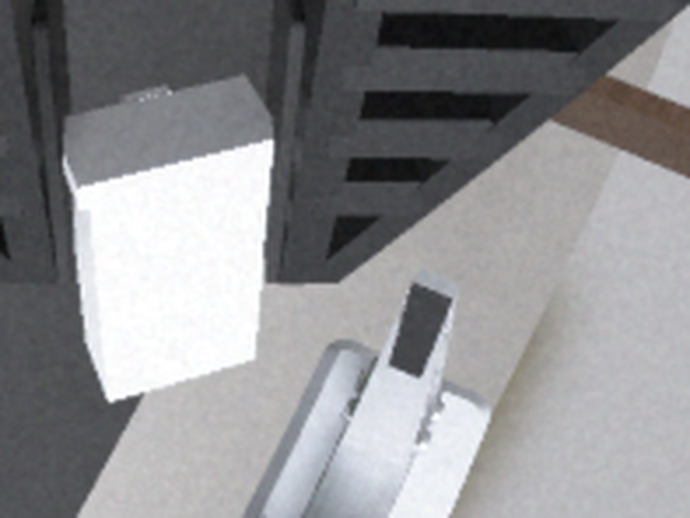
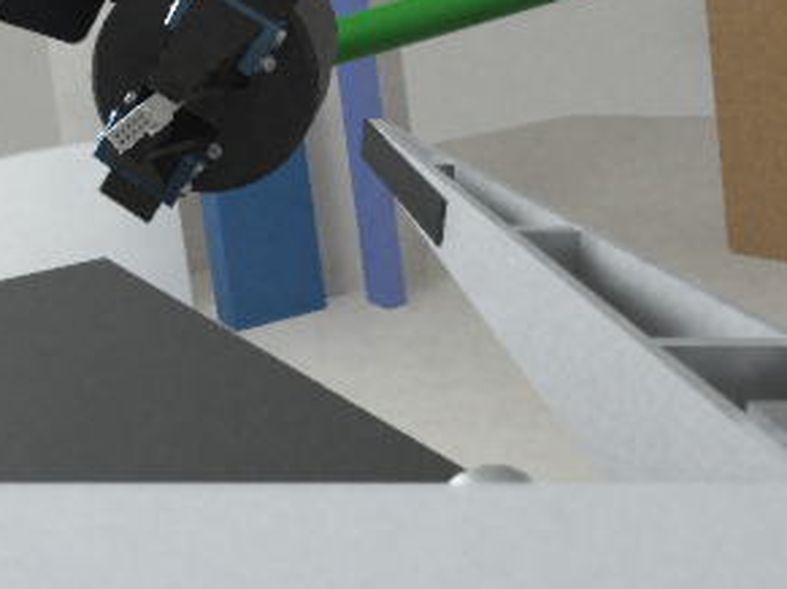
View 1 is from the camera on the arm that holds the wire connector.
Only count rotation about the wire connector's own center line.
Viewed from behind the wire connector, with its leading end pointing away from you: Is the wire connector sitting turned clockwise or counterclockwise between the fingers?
counterclockwise
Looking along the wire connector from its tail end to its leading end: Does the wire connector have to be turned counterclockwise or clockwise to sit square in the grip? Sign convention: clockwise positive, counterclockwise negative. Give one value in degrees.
19.3
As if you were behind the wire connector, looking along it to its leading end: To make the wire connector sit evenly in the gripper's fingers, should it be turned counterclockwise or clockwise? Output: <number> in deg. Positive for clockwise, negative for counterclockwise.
19.3
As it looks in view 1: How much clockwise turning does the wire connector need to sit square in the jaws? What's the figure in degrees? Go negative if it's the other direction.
19.3
